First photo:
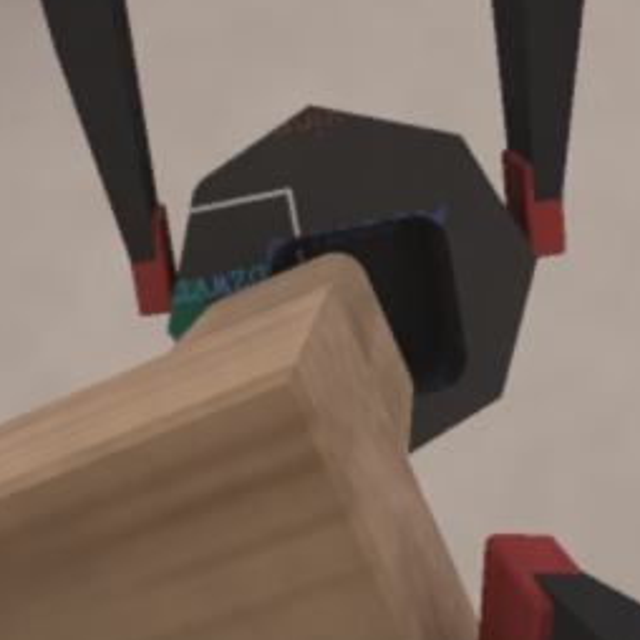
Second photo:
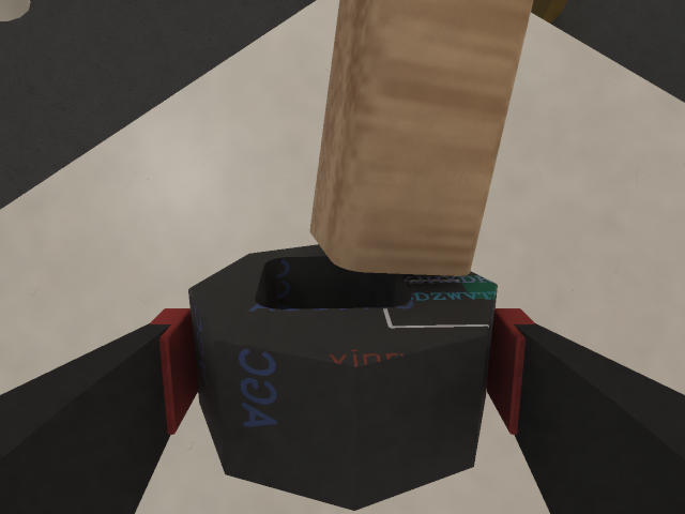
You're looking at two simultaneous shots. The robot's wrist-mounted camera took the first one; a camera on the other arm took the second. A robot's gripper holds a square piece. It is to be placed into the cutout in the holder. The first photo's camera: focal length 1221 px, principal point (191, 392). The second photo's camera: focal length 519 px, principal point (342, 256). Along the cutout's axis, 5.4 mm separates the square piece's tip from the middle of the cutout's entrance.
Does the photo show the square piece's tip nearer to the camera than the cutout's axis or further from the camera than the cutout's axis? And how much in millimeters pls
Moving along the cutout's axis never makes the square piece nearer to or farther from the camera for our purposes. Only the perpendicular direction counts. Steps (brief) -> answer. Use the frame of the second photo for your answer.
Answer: Tip at (385, 249), cutout at (332, 279)
Gap along the axis ≈ 5.4 mm
Pushed straight in, it lands at (384, 271)
Its miss has a component of 8.3 px further from the camera
Scale that way ≈ 1.52 px/mm
Offset = 8.3 / 1.52 = 5.5 mm
Final answer: 5.5 mm further
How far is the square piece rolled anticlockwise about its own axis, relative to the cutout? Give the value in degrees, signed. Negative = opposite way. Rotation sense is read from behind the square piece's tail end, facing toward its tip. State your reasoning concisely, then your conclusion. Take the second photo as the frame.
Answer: Across its tip, its midline runs from (320, 246) to (446, 253)
Matched to the cutout, that would run from (318, 241) to (451, 257)
So it's rolled about 13° anticlockwise
Final answer: +13
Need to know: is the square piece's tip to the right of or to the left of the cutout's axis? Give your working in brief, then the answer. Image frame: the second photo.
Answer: Tip at (385, 249), cutout at (332, 279)
Gap along the axis ≈ 5.4 mm
Pushed straight in, it lands at (384, 271)
Its miss has a component of 52.6 px to the right
Scale that way ≈ 4.36 px/mm
Offset = 52.6 / 4.36 = 12.1 mm
Final answer: Right
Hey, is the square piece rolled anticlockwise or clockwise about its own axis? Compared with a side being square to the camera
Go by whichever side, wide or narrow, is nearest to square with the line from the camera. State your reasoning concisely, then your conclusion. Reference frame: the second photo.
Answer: Across its tip, its midline runs from (320, 246) to (446, 253)
Square to the camera, that would run from (319, 238) to (453, 261)
So it's rolled about 23° anticlockwise
Final answer: Anticlockwise
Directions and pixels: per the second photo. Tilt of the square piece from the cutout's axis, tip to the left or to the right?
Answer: Left
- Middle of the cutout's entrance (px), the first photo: (368, 315)
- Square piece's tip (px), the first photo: (305, 358)
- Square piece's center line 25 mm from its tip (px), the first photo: (289, 396)
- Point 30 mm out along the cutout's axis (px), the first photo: (384, 350)
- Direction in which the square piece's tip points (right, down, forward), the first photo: [0.19, -0.27, 0.94]
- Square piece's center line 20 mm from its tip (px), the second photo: (401, 163)
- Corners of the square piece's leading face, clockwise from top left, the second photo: (305, 226), (419, 234), (479, 277), (339, 271)
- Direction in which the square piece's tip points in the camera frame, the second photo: [-0.14, 0.94, 0.30]
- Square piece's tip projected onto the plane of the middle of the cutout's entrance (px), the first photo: (304, 352)
